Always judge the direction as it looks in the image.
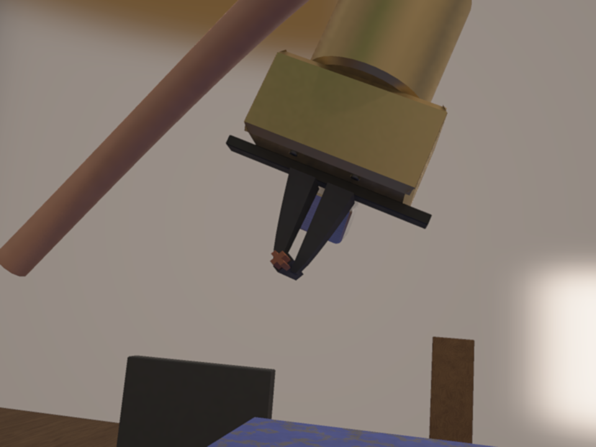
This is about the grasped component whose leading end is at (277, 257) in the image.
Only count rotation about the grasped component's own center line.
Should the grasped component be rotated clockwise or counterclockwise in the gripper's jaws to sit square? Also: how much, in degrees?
27.3 degrees counterclockwise
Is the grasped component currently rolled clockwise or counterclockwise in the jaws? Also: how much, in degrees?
27.3 degrees clockwise
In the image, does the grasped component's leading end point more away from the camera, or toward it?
toward
